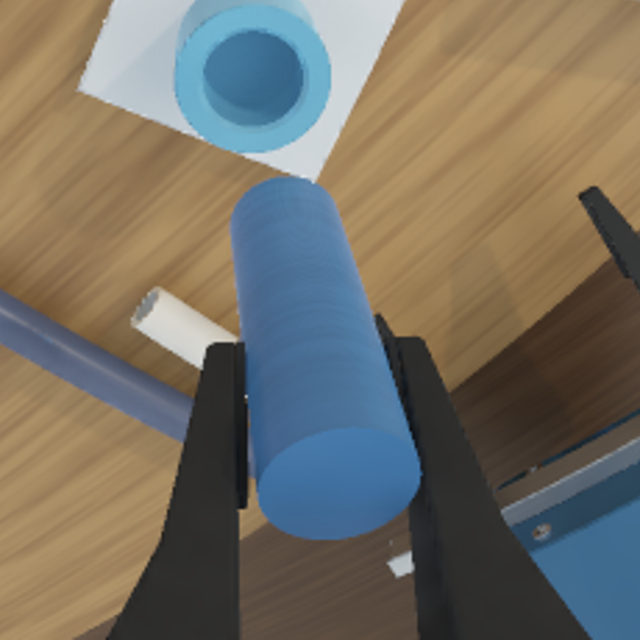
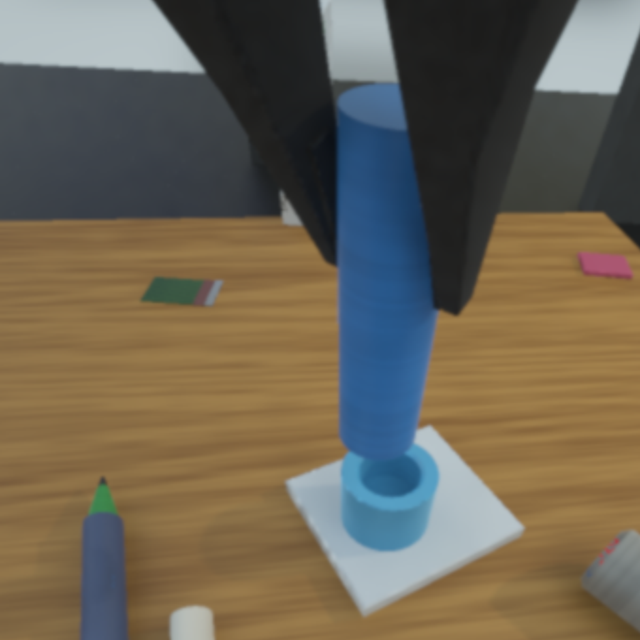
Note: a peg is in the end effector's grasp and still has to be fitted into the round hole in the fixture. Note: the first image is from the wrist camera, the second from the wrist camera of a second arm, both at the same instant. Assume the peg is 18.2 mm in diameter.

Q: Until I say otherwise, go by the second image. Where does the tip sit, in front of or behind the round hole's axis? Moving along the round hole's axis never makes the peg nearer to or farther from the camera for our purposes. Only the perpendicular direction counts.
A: In front

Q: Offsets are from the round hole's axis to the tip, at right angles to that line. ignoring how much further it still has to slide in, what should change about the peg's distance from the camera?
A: make it farther

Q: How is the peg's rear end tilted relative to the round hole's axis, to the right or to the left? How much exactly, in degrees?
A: 0 deg

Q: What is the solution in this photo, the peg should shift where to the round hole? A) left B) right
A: B

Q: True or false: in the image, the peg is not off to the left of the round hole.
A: False

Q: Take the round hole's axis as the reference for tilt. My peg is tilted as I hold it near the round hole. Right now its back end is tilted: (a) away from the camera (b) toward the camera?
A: b

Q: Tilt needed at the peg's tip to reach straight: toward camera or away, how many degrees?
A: Toward, 2°
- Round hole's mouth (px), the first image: (253, 81)
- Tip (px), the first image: (284, 225)
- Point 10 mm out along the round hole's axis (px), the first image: (256, 99)
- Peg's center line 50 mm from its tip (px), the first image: (327, 424)
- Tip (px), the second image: (377, 431)
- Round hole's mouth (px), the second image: (390, 470)
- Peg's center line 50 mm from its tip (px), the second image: (398, 197)
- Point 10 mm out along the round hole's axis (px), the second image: (393, 447)
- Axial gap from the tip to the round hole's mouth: 29.6 mm
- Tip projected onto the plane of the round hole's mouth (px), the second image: (371, 507)
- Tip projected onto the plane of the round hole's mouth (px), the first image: (271, 154)
